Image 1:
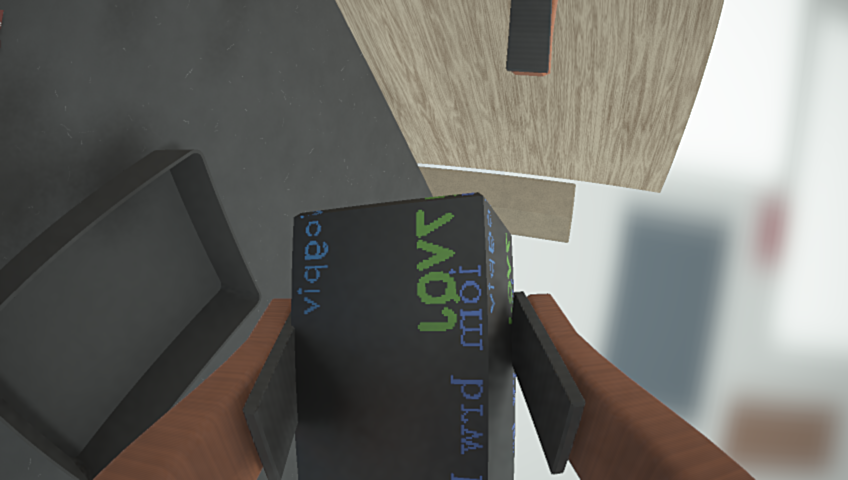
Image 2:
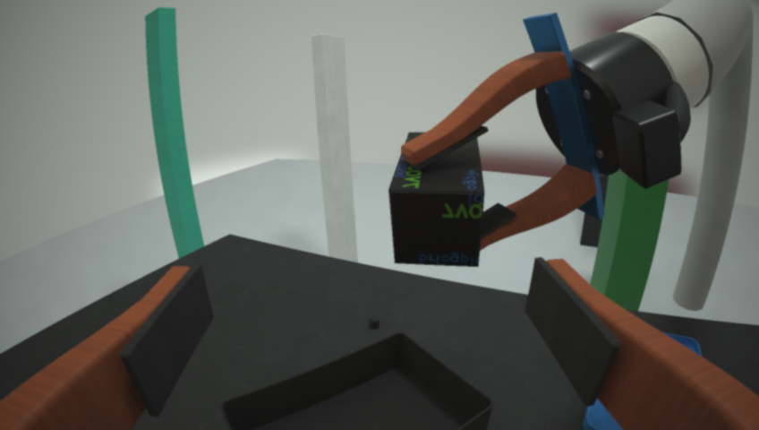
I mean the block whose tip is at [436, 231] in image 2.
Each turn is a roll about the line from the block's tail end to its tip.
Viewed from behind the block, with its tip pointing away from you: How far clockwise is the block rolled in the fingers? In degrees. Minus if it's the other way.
-21

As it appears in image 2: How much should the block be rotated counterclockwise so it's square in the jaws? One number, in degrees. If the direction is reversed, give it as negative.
21
